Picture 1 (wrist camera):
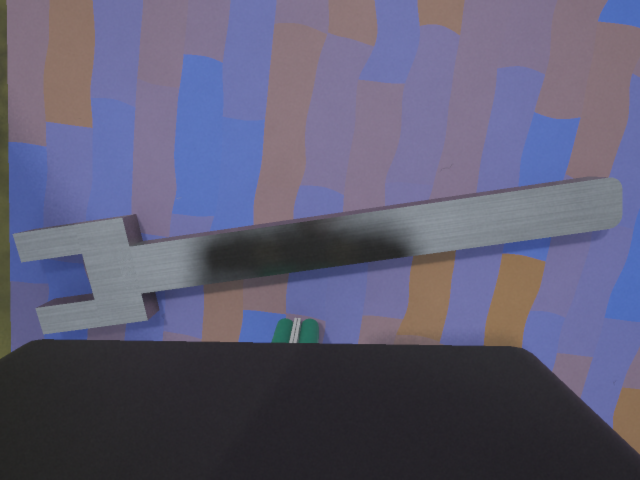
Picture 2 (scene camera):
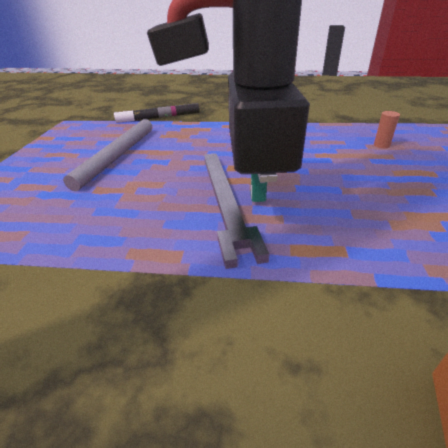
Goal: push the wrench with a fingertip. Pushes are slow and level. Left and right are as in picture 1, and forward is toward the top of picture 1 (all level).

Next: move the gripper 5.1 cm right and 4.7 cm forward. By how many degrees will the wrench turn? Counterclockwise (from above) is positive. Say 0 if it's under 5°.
11
